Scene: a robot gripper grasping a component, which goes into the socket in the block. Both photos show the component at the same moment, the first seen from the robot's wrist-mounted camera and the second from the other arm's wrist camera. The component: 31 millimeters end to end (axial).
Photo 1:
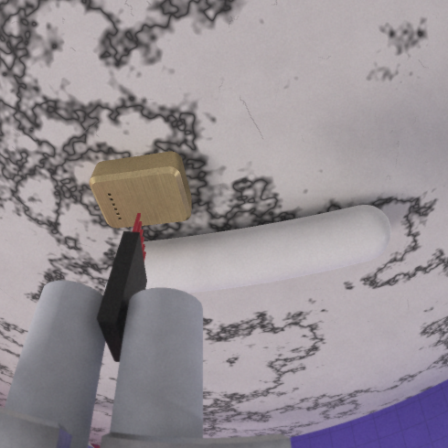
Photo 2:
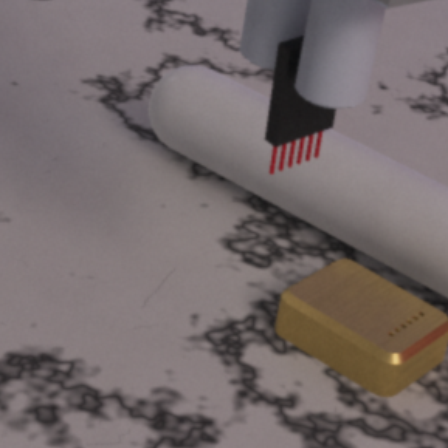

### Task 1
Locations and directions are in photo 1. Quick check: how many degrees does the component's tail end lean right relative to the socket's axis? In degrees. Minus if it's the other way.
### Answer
-3
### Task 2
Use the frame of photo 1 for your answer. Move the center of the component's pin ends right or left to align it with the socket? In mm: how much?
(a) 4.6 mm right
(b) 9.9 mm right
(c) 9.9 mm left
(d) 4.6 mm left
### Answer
c
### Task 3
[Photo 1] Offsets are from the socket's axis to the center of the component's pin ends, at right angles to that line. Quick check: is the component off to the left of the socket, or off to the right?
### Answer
It's off to the right.
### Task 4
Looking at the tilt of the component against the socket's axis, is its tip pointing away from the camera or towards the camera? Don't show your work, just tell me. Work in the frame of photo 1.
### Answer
Away
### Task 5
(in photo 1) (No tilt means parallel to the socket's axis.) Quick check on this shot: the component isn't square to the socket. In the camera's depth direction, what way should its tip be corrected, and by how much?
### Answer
Toward the camera, 3°
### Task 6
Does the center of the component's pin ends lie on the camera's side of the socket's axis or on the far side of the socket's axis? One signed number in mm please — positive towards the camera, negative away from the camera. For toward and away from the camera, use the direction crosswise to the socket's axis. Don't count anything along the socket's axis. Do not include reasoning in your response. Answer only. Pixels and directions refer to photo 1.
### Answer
32.3
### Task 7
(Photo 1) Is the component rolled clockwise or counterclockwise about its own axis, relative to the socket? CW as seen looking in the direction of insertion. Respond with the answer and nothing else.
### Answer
Clockwise
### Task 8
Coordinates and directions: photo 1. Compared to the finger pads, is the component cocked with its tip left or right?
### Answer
Right
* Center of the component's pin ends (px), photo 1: [141, 234]
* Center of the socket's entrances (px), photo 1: [114, 207]
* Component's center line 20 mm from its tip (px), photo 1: [125, 298]
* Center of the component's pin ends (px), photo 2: [294, 165]
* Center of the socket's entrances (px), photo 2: [406, 323]
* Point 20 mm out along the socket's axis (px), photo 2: [425, 253]
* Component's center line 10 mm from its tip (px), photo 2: [300, 125]
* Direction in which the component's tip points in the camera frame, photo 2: [-0.13, 0.78, 0.61]
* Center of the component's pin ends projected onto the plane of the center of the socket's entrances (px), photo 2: [265, 313]
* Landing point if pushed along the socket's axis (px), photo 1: [158, 147]
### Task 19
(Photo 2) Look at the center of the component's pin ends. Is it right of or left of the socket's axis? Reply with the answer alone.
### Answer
Left
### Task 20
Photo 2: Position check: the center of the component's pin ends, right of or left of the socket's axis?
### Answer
Left
